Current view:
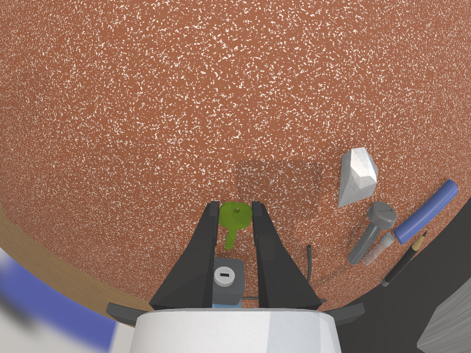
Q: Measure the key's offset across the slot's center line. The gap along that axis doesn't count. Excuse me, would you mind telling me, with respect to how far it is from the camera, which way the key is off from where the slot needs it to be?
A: Too far from the camera
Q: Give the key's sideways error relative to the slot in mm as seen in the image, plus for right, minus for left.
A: -2.2 mm
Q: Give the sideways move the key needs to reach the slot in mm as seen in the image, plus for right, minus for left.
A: +2.2 mm
